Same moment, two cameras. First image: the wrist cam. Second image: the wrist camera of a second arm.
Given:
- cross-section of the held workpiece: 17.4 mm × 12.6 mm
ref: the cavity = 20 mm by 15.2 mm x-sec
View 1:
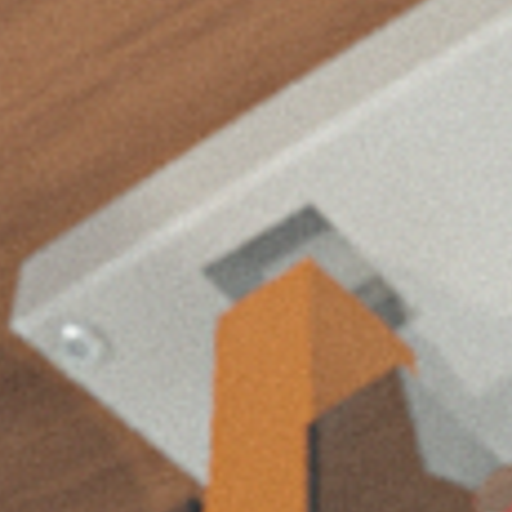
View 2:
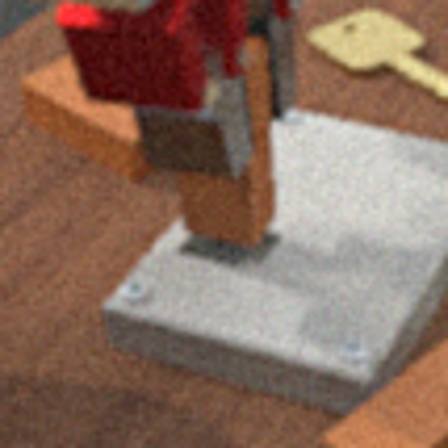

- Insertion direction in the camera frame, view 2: [0.02, 0.76, 0.65]
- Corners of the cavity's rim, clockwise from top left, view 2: (206, 215), (283, 235), (254, 273), (175, 252)
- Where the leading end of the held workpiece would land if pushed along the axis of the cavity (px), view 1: (316, 297)
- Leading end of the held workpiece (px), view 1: (316, 331)
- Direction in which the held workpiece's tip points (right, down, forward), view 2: [0.02, 0.76, 0.65]
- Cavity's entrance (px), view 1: (311, 293)
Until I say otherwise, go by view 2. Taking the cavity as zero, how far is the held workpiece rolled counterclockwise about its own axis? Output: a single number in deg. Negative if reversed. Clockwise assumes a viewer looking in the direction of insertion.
3
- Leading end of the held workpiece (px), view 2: (230, 224)
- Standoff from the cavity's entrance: 5.5 mm
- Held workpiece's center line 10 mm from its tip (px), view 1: (318, 400)
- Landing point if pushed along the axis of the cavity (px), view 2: (232, 244)
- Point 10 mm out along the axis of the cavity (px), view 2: (226, 208)
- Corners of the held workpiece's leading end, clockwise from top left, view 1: (215, 314), (308, 253), (415, 349), (324, 404)
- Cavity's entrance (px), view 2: (229, 243)
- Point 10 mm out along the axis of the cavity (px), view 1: (312, 357)
